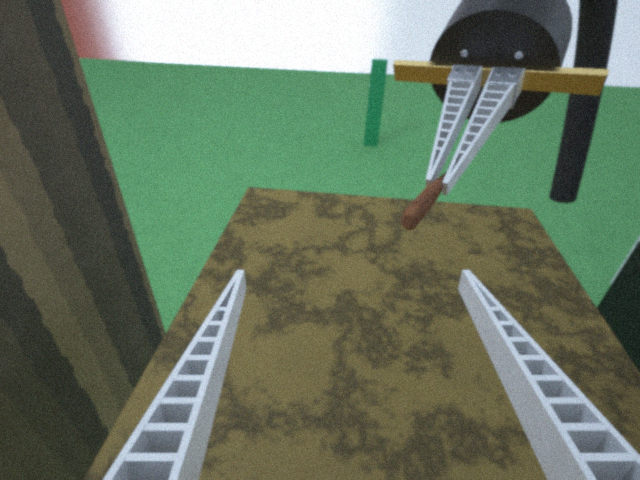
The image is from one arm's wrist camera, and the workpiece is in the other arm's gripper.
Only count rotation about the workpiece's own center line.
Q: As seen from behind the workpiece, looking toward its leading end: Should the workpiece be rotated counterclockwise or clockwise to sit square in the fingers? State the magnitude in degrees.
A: 10° clockwise
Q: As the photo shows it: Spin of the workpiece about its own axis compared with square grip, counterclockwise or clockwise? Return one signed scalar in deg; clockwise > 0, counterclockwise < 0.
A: 10
